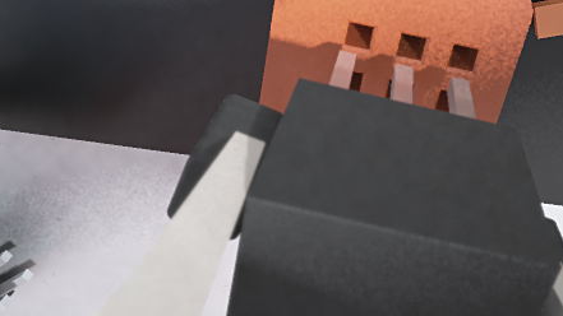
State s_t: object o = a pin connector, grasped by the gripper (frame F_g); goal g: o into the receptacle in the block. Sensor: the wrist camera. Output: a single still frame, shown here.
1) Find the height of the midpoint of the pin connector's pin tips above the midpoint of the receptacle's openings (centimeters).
0.81 cm
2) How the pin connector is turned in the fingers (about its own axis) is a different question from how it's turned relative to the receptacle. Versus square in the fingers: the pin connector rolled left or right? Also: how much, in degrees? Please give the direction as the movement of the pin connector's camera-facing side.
Left, 11.5 degrees
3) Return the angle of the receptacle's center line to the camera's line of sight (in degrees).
28.7 degrees
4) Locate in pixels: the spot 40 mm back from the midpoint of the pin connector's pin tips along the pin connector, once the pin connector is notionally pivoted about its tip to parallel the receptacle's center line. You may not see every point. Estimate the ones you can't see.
[390, 249]
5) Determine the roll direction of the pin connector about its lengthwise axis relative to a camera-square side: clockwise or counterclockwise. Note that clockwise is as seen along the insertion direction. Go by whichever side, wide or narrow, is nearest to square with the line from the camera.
Clockwise
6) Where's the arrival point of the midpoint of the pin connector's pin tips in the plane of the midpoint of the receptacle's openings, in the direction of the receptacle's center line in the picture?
[396, 78]
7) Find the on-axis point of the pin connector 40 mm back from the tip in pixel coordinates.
[385, 248]
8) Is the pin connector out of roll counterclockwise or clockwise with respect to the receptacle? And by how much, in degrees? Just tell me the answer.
Clockwise, 1.0 degrees
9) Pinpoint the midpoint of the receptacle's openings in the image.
[405, 71]
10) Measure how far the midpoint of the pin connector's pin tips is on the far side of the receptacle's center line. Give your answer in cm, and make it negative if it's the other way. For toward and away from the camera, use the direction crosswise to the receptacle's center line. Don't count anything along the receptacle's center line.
0.17
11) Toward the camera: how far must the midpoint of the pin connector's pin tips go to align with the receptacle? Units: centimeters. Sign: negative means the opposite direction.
0.17
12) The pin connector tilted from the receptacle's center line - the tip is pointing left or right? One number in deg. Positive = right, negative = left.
1.0
